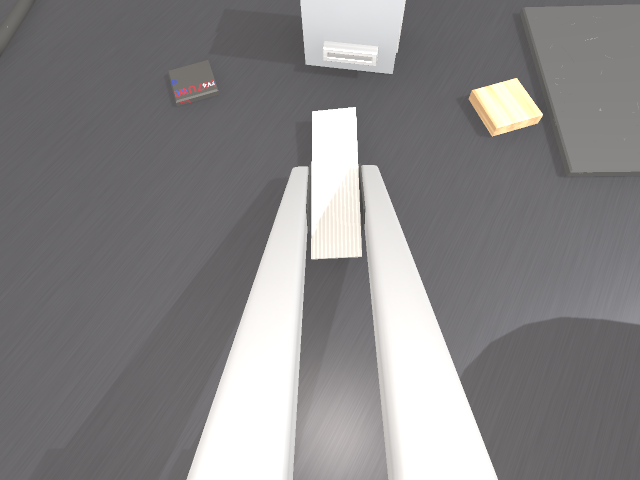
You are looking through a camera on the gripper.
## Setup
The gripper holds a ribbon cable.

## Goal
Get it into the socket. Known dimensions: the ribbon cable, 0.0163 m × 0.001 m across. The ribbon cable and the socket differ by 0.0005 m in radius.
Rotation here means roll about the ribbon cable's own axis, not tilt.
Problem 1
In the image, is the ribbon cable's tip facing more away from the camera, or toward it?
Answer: away
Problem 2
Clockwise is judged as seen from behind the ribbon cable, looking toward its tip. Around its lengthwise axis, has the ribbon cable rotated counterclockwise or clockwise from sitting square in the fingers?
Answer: counterclockwise
